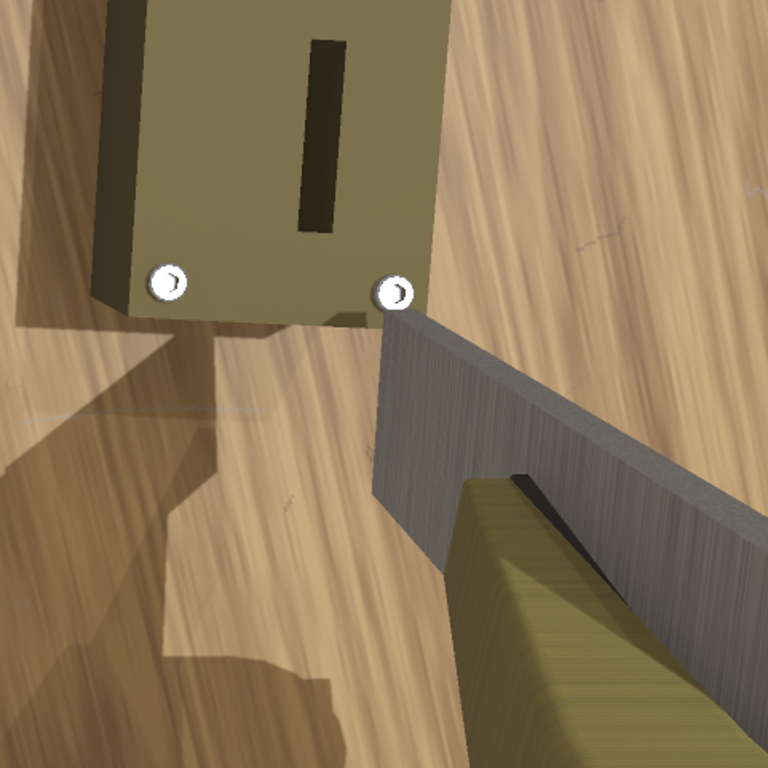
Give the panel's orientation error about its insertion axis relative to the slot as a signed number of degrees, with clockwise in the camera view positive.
-3°
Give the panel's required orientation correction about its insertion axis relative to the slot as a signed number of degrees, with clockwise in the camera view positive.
3°
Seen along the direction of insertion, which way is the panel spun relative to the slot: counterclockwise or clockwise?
It's spun counterclockwise.
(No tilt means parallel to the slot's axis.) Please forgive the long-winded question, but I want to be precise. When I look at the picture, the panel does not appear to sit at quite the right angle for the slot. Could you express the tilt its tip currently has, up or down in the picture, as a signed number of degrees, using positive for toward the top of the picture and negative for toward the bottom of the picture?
+7°
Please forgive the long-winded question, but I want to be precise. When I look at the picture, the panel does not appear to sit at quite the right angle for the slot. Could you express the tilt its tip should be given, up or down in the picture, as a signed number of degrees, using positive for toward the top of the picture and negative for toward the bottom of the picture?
-7°
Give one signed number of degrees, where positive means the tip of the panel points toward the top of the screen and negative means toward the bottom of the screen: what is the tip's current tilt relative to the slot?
7
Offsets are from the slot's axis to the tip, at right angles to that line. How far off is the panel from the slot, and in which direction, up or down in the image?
37.0 mm down
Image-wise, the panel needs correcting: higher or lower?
Higher
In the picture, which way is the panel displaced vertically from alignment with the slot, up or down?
Down
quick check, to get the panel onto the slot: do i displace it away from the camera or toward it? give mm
toward the camera, 13.1 mm
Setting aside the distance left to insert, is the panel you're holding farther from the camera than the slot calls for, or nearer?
Farther
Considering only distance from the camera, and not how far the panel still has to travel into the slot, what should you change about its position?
Move it closer to the camera
